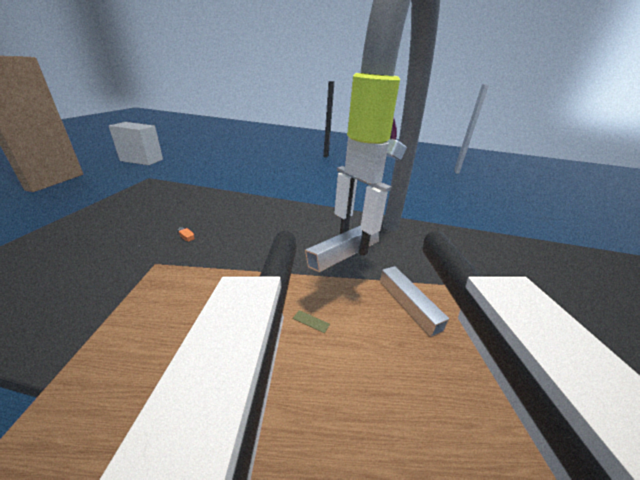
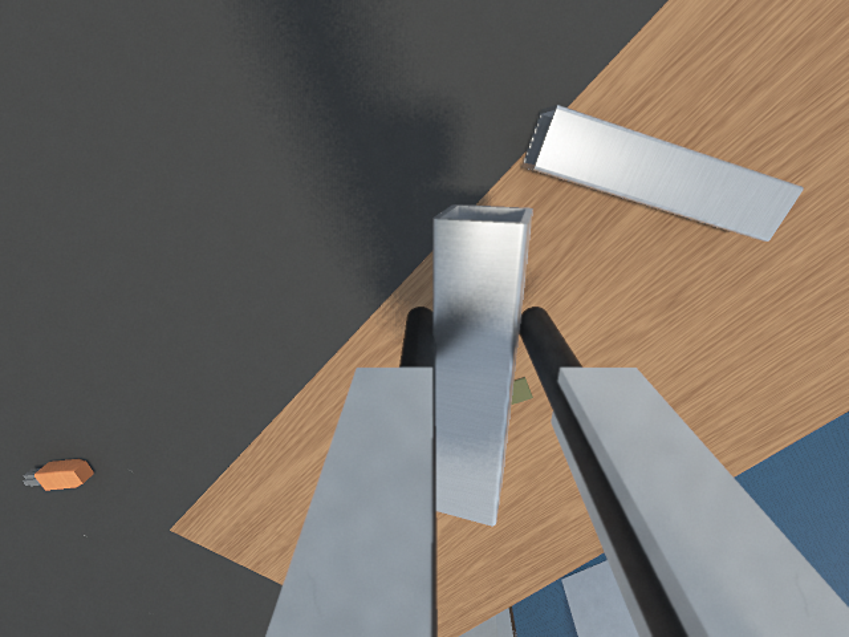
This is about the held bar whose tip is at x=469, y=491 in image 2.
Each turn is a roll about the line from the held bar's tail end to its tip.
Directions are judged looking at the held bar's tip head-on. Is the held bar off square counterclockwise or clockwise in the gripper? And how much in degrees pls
counterclockwise, 17 deg
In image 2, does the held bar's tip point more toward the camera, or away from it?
away
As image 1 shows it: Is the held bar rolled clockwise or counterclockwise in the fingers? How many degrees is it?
counterclockwise, 17 deg
